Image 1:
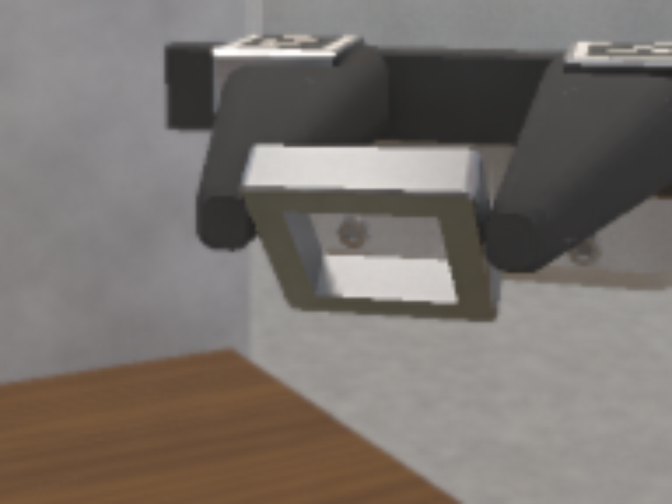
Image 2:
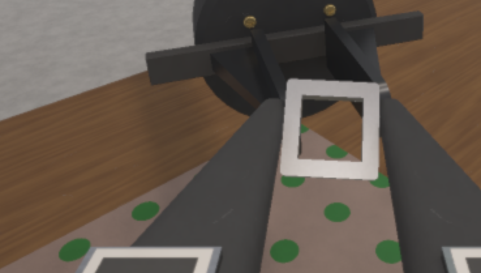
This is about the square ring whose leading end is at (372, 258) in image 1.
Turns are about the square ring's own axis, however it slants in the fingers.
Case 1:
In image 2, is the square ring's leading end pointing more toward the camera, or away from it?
Away
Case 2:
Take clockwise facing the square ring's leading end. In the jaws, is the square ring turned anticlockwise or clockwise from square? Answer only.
Anticlockwise
